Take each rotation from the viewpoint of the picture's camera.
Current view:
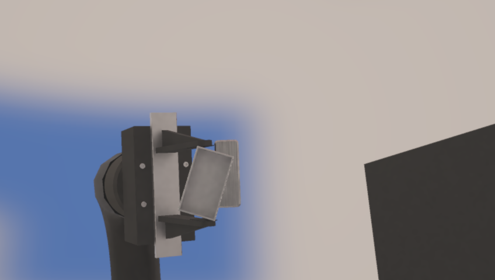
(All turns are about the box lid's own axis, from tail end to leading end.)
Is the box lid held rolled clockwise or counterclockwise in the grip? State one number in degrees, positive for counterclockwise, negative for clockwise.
-19
